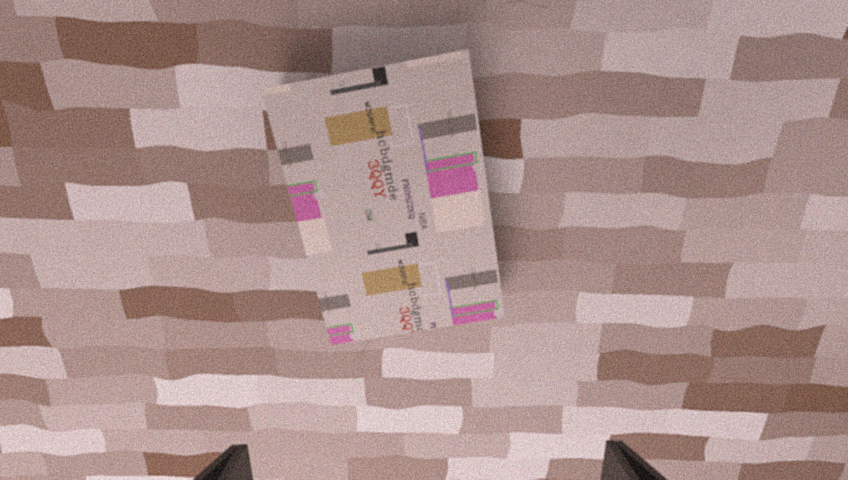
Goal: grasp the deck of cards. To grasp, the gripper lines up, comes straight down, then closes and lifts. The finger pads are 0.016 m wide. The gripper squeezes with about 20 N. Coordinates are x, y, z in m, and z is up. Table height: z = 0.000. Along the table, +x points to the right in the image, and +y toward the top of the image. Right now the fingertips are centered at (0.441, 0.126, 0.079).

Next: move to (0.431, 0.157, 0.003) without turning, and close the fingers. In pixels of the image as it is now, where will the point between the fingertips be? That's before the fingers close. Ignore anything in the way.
(399, 235)

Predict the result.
It's held firmly, and lifts cleanly.
